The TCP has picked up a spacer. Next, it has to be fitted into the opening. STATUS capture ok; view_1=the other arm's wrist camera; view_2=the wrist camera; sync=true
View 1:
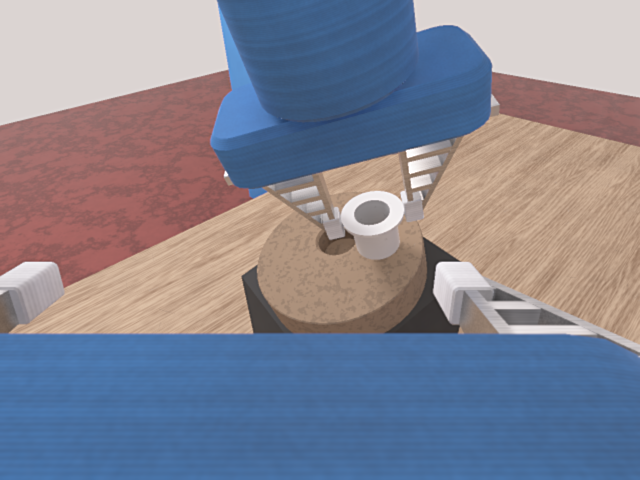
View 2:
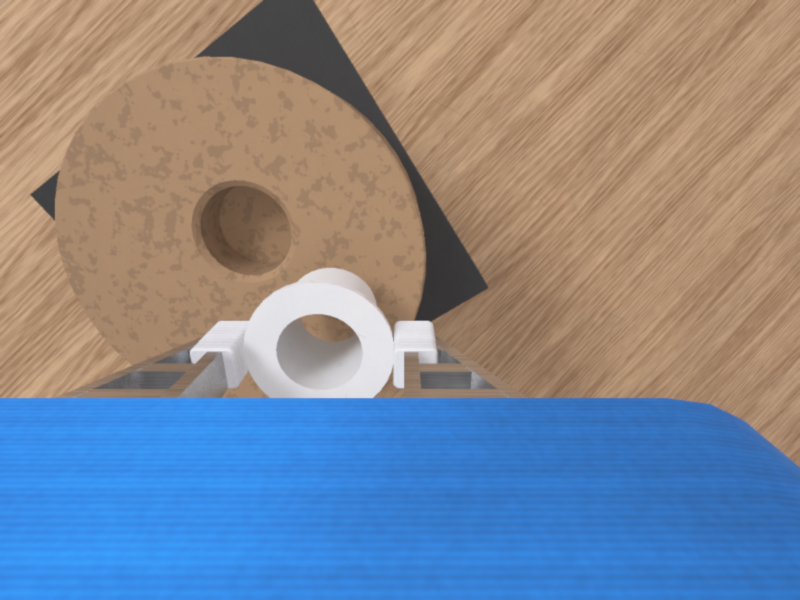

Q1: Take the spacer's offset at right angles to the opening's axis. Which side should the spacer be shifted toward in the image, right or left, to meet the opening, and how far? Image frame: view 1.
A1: Left, 24.0 mm

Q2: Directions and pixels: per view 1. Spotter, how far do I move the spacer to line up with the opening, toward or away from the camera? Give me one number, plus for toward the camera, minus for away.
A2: -24.3 mm

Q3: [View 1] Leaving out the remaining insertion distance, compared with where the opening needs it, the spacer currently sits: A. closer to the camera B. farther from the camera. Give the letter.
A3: A

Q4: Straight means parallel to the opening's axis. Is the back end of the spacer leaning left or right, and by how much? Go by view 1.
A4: Right, 2°
